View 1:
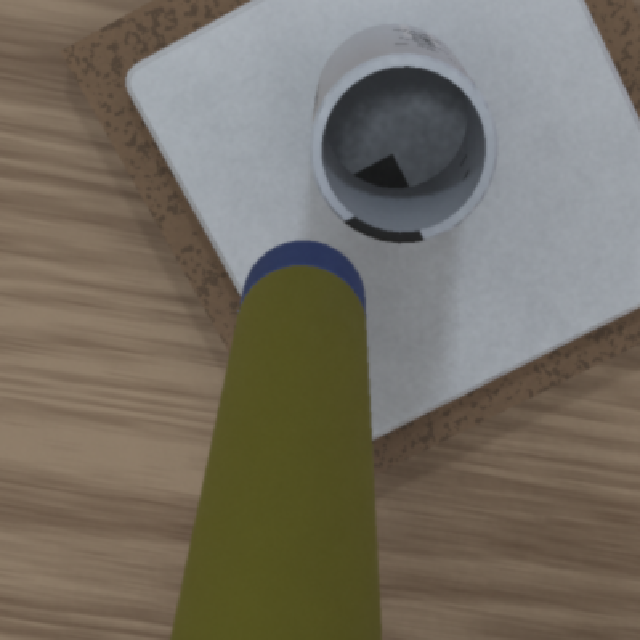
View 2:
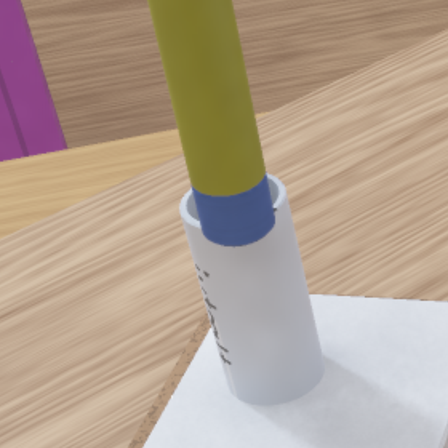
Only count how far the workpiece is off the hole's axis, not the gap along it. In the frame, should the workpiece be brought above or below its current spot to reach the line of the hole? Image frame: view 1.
Above
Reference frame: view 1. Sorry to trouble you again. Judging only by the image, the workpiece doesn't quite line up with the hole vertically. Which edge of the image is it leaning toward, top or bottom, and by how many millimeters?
Bottom, 17.9 mm
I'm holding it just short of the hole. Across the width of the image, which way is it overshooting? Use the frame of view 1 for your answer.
To the left.
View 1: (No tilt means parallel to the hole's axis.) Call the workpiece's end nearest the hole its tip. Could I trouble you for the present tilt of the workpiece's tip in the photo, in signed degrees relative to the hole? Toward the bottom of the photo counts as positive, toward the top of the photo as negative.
-2°
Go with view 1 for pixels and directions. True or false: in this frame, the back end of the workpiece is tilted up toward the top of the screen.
False
